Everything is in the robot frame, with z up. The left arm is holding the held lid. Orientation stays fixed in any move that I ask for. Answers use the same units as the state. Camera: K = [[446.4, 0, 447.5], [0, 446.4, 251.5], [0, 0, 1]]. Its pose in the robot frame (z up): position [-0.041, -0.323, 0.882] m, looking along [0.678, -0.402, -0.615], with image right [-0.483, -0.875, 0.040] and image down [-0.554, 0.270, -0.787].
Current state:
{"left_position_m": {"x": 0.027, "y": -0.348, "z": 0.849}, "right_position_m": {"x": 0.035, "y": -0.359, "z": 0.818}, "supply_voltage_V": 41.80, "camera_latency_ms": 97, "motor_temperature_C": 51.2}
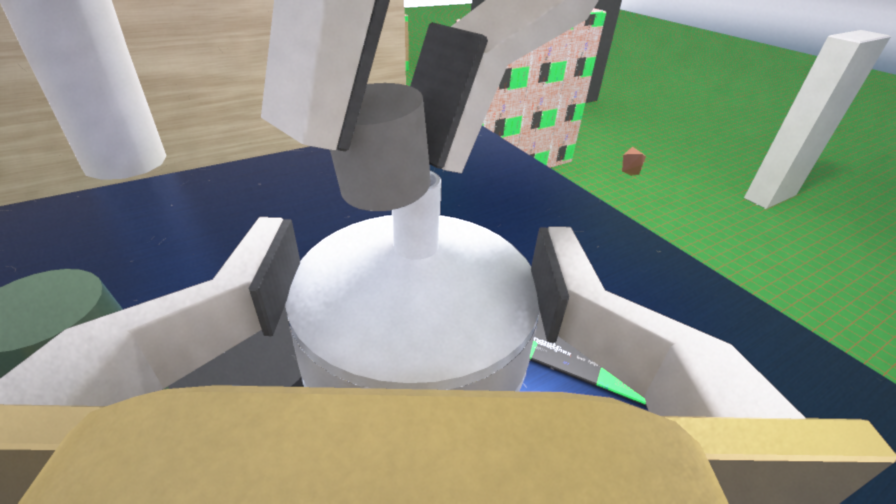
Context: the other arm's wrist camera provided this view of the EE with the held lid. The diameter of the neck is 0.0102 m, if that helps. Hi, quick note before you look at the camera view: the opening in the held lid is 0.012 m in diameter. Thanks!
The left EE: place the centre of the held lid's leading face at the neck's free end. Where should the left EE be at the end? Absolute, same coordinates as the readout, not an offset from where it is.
{"x": 0.032, "y": -0.357, "z": 0.846}
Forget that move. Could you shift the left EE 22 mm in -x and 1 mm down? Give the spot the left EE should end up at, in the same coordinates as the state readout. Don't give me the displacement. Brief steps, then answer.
Now at {"x": 0.027, "y": -0.348, "z": 0.849}
Move by {"x": -0.022, "y": 0.000, "z": -0.001}
x: 0.027 - 0.022 = 0.005
y: -0.348 + 0.000 = -0.348
z: 0.849 - 0.001 = 0.848
Answer: {"x": 0.005, "y": -0.348, "z": 0.848}
